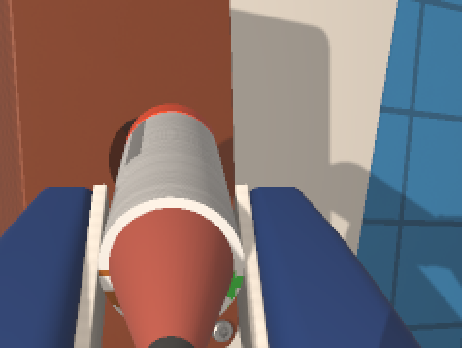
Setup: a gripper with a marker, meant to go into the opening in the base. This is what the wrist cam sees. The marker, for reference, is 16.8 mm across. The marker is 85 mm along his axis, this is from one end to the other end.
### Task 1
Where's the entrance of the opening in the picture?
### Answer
(149, 160)
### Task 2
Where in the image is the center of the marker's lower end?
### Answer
(171, 147)
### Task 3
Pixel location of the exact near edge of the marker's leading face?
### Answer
(132, 141)
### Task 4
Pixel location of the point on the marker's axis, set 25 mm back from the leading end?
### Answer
(171, 186)
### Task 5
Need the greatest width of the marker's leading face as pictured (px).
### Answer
79
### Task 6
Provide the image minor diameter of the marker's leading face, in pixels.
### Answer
77
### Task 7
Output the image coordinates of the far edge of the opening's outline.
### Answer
(188, 161)
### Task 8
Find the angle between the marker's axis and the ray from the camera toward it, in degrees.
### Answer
14
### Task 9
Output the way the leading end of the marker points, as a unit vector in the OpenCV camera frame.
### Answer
[0.00, -0.36, 0.93]
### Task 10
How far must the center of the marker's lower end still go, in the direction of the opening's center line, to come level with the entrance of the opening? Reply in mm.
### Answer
27 mm
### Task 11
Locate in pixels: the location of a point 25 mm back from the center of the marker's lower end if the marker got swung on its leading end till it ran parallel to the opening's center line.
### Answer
(243, 149)
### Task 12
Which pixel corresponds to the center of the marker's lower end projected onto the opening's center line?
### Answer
(208, 164)
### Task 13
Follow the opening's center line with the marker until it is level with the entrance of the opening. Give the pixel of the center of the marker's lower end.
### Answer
(115, 146)
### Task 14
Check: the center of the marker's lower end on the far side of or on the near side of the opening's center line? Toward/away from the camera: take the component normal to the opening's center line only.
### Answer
near side
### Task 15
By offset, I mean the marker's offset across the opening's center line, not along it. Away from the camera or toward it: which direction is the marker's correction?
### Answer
Away from the camera.
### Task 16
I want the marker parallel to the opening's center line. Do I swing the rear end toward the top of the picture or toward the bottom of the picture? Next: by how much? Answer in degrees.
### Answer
14 degrees up
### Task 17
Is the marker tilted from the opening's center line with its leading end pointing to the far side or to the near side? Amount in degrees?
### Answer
27 degrees to the far side
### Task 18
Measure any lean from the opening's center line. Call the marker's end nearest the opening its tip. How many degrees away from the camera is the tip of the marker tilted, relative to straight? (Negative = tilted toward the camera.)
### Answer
27°
